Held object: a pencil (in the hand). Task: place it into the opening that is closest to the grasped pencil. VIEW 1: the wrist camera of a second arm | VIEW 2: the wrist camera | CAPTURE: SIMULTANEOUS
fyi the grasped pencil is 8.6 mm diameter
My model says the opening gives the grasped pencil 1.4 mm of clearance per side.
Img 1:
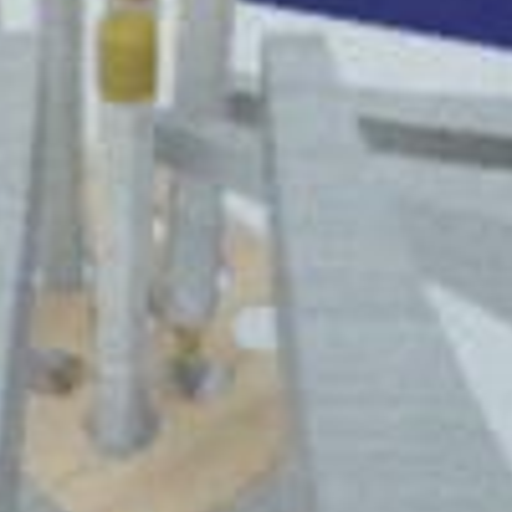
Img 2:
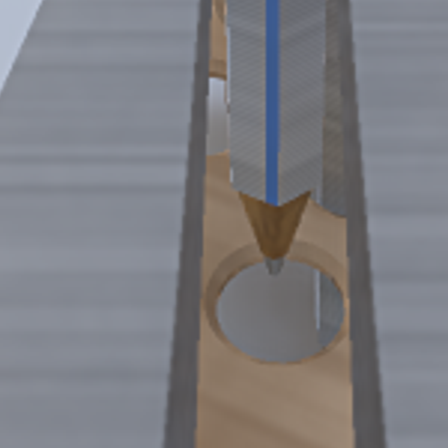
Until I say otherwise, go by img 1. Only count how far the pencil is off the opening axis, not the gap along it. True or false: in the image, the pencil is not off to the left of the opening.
False

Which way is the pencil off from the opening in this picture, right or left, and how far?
Left, 1.1 mm

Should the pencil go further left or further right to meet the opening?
right
